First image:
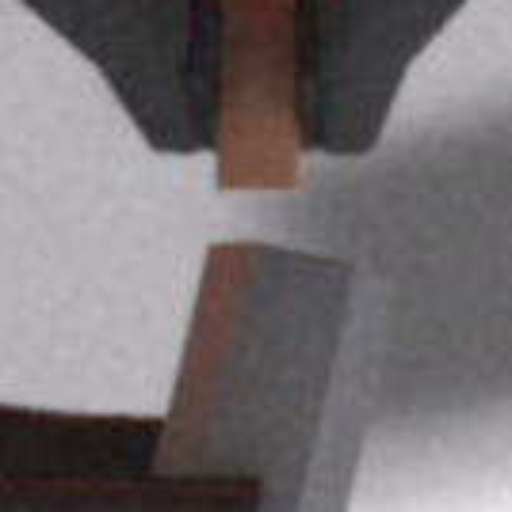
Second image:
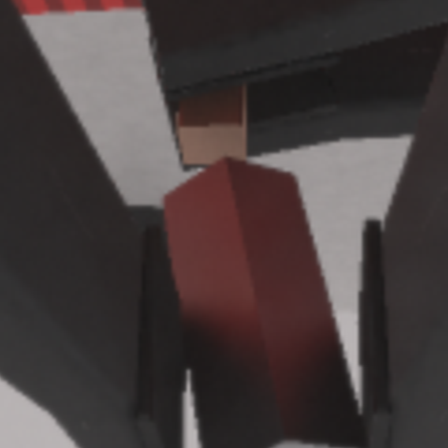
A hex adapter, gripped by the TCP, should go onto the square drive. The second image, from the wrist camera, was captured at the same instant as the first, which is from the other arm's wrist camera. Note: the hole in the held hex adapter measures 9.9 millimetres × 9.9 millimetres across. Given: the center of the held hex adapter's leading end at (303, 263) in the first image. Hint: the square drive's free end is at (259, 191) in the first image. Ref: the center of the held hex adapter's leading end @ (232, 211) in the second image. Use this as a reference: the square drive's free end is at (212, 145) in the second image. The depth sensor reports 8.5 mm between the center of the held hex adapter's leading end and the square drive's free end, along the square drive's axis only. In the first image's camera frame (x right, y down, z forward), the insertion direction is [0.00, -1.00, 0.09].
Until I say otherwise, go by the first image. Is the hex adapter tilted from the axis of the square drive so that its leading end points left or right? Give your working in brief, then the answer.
Leading end at (303, 263)
20 mm back along its center line: (263, 431)
If it were straight, that would be at (303, 432)
The difference has a component of 40.1 px left
At about 8.73 px/mm, that's 40.1 / 8.73 = 4.6 mm
Its tail end leans asin(4.6 / 20) = 13° that way, so its leading end points right
Final answer: Right
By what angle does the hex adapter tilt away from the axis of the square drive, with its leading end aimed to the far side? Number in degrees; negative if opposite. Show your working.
If it were straight, the hex adapter would be seen about 93° from end-on
It's seen about 83° from end-on
Its tail end leans 93 - 83 = 10° to the near side, so its leading end points to the far side
Final answer: 10
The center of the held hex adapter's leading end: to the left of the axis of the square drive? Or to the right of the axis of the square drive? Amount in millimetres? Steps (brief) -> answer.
Leading end at (303, 263), square drive at (259, 191)
Gap along the axis ≈ 8.5 mm
Pushed straight on, it lands at (303, 190)
Its miss has a component of 44.4 px right
Scale that way ≈ 8.59 px/mm
Offset = 44.4 / 8.59 = 5.2 mm
Final answer: Right, 5.2 mm
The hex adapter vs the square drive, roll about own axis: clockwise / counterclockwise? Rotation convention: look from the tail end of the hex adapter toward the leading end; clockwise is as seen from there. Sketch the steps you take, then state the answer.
Across its leading end, its midline runs from (230, 241) to (372, 284)
Matched to the square drive, that would run from (221, 244) to (386, 282)
So it's rolled about 30° clockwise
Final answer: Clockwise
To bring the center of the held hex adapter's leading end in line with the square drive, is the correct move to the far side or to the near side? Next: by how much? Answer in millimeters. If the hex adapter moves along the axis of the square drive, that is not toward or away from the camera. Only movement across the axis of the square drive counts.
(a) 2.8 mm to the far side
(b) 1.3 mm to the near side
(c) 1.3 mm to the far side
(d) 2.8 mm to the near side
a
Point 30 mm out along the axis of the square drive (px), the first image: (259, 440)
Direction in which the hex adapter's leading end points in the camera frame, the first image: [0.23, -0.94, 0.25]
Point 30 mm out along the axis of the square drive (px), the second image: (207, 325)
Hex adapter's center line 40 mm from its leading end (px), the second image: (278, 430)
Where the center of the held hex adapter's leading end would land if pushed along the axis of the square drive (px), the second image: (233, 164)
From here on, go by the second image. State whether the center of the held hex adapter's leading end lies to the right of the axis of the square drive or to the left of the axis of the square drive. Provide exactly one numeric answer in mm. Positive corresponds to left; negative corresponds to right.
-3.2
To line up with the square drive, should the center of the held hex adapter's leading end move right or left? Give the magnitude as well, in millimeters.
Left, 3.2 mm
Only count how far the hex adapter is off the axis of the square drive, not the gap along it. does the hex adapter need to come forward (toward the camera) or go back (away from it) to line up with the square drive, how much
forward, 4.9 mm
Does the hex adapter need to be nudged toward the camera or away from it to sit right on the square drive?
Toward it
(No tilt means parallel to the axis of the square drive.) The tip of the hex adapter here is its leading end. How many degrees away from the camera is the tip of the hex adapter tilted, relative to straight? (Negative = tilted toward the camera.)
14°
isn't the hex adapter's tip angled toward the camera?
no
